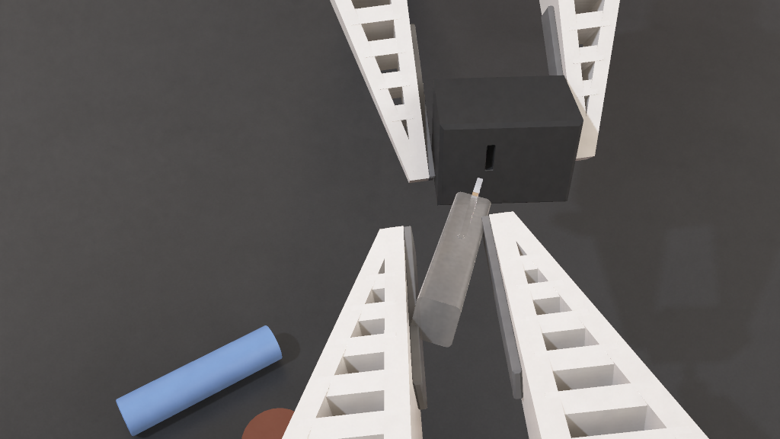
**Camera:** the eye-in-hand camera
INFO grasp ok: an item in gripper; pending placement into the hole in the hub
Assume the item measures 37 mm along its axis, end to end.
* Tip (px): (477, 189)
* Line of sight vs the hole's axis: 37°
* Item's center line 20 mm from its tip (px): (457, 252)
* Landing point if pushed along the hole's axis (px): (474, 175)
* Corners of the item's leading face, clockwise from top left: (477, 176), (483, 178), (476, 202), (471, 200)
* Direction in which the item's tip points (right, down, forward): [0.26, -0.51, 0.82]
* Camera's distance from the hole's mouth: 12.0 cm
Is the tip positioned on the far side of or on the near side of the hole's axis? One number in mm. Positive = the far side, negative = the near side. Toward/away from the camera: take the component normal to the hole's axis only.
3.1
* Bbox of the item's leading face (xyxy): [471, 176, 483, 202]
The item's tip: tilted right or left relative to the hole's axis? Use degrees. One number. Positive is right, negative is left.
13
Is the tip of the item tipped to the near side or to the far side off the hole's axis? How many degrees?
13° to the far side
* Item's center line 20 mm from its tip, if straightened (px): (493, 271)
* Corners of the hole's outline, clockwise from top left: (487, 145), (495, 145), (492, 170), (485, 170)
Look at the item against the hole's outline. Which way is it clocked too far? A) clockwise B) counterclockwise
A
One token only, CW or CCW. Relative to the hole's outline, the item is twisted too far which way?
CW
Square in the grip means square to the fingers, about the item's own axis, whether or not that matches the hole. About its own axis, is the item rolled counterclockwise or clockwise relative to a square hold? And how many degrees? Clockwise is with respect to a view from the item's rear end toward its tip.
19° clockwise
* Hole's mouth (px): (490, 158)
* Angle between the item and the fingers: 18°
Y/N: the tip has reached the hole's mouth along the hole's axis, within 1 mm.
No
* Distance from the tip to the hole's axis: 4.6 mm
